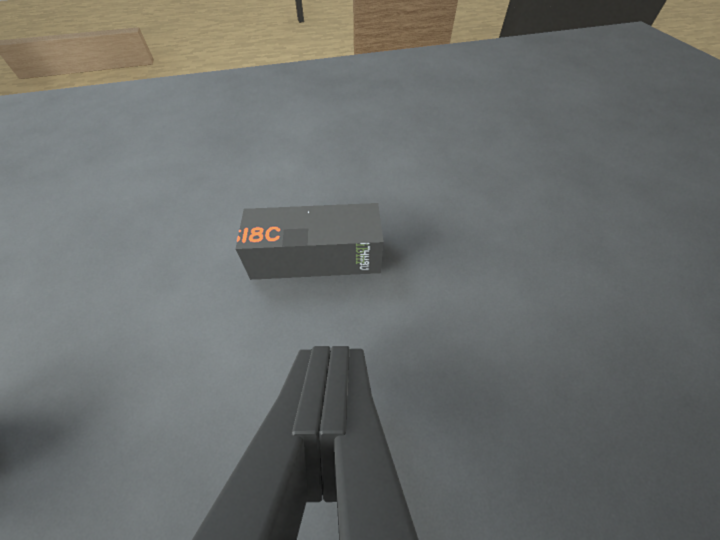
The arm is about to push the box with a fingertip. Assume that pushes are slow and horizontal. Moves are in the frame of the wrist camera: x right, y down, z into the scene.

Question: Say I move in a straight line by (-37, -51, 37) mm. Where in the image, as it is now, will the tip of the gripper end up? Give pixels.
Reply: (261, 242)

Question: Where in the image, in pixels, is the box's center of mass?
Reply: (313, 241)

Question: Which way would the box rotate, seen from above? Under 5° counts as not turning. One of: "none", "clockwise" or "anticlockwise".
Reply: clockwise

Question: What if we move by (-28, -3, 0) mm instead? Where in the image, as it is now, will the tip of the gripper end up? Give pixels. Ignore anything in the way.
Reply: (255, 366)
